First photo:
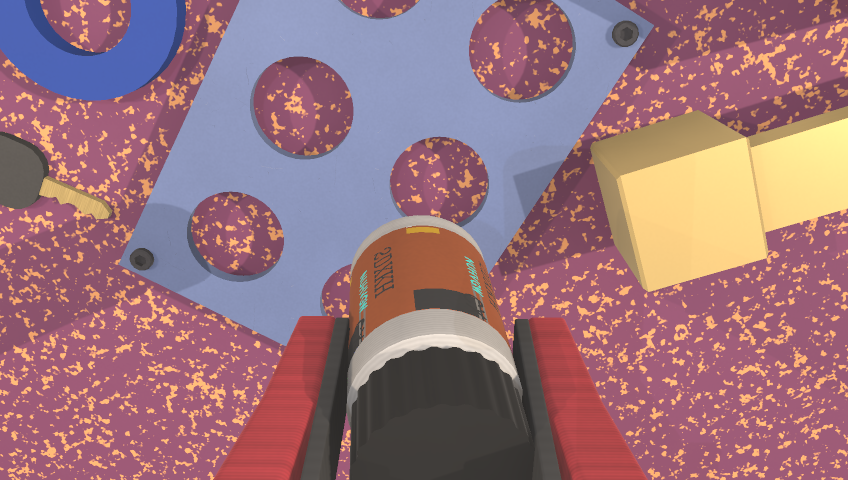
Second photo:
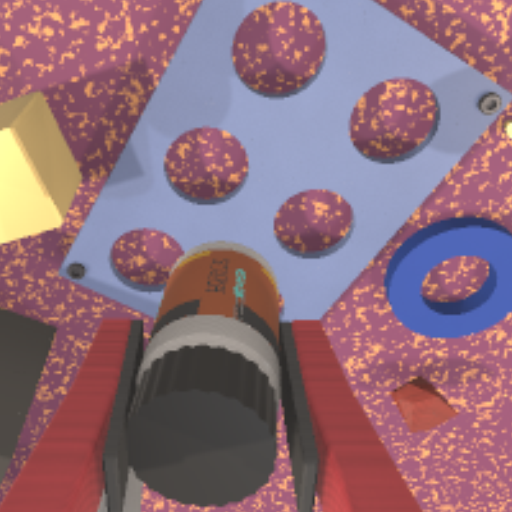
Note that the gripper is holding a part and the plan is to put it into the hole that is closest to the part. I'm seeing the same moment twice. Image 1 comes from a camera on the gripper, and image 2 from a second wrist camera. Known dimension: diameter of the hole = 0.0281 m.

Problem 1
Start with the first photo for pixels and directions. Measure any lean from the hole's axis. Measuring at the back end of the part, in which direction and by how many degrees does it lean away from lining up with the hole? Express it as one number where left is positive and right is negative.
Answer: -4°
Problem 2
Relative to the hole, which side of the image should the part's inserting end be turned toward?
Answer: Right
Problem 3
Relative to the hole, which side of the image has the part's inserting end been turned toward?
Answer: Left
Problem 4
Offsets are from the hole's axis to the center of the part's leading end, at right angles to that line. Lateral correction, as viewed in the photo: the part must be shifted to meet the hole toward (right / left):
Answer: Right
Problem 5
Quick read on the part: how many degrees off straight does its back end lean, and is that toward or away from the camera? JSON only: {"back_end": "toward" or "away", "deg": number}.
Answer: {"back_end": "away", "deg": 7}
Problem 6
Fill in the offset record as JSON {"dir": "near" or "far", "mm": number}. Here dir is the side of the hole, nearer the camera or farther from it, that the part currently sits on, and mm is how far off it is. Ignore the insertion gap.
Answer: {"dir": "near", "mm": 2.1}
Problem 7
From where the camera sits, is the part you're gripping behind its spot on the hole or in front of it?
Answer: In front
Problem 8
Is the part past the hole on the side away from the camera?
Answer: No
